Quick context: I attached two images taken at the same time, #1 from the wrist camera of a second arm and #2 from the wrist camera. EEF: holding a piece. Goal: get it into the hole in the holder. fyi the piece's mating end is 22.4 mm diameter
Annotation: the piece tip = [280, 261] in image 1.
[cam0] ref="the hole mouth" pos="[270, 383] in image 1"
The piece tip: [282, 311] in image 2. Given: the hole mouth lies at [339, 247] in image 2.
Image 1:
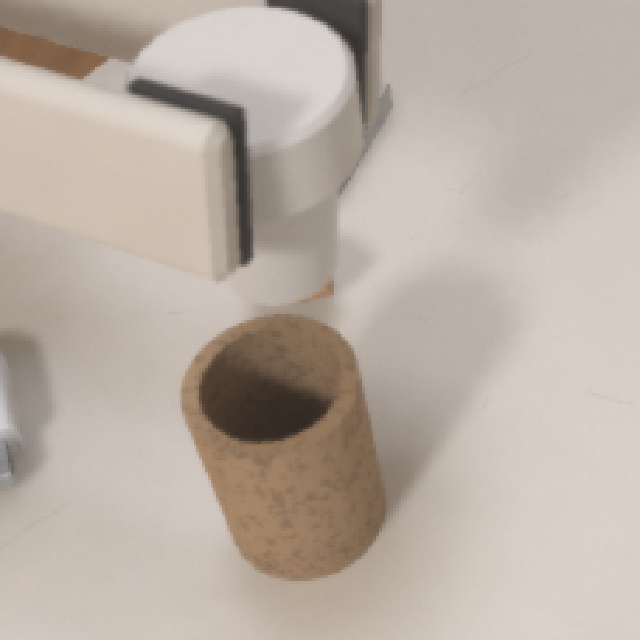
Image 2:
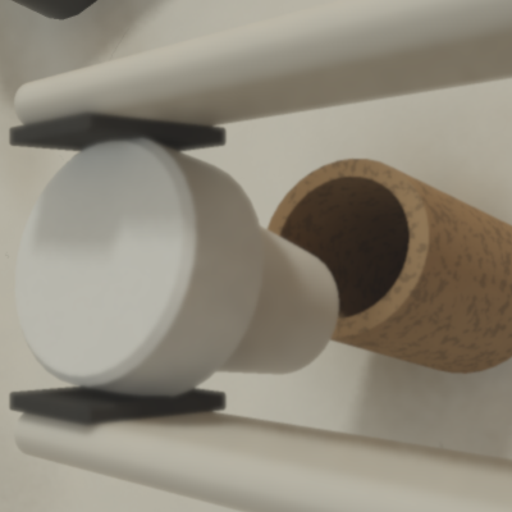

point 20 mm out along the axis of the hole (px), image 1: [245, 301]
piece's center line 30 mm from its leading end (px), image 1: [247, 116]
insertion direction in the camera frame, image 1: [0.05, 0.65, 0.75]
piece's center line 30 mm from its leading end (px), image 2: [134, 269]
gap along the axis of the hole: 14.9 mm
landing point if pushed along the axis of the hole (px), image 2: [341, 328]
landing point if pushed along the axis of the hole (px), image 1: [295, 321]
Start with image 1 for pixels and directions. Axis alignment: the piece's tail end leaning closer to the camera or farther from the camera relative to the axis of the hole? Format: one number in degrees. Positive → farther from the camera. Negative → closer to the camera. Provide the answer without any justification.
-1
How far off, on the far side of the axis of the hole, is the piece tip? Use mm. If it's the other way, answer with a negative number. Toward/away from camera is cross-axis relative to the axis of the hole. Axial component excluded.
+11.2
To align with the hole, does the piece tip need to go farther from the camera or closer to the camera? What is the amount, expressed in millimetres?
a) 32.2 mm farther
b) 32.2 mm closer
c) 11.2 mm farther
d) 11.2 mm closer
d
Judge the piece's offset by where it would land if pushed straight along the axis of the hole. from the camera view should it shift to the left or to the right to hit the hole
to the left
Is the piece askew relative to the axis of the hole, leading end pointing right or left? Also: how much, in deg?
left, 1 degree
